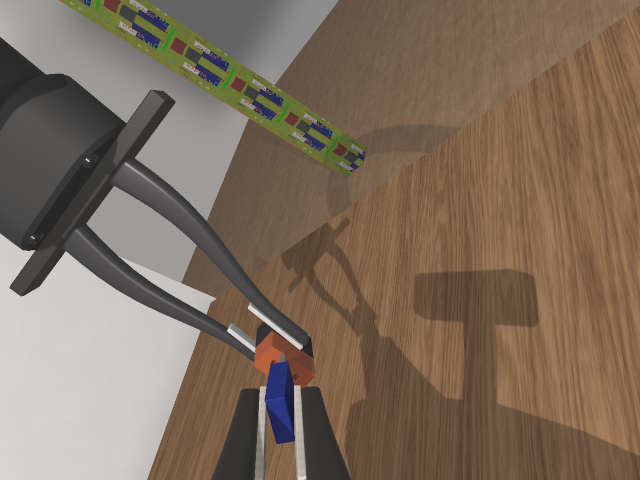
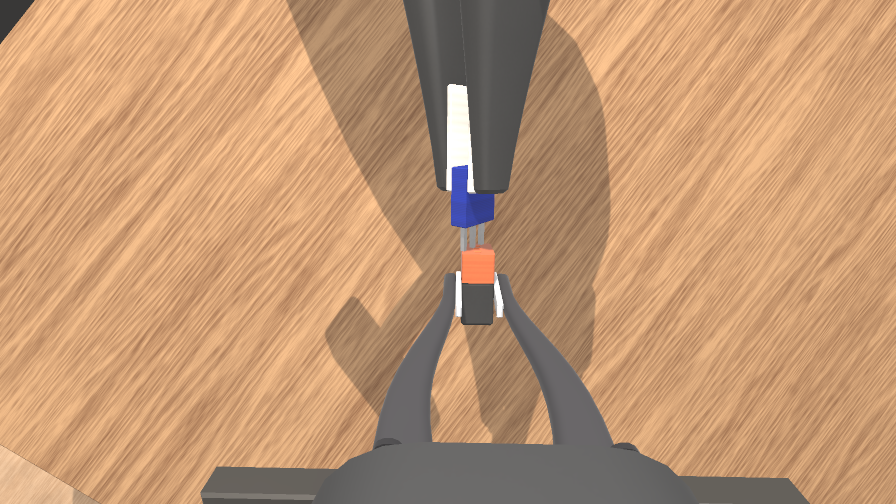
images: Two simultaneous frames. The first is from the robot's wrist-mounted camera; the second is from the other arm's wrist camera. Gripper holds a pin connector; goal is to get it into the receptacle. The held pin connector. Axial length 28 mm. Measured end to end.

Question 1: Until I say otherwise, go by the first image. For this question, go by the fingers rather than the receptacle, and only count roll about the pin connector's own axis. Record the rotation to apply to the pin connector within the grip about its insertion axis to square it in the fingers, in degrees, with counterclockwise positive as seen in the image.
-12°
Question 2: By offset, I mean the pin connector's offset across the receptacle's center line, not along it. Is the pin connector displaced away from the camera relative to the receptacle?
No
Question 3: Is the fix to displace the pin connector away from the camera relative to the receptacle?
Yes
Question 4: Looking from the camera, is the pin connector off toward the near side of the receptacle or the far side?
Near side
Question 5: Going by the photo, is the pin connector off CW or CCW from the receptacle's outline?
It's off 38° CW.
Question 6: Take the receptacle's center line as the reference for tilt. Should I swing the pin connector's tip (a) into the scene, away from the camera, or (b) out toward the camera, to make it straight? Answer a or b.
b
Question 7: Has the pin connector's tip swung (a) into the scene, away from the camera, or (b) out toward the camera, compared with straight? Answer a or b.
a
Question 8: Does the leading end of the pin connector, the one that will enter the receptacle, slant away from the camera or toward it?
away
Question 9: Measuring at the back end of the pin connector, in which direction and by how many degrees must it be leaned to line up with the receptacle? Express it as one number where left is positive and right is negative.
-4°
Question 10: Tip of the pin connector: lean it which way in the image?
Left
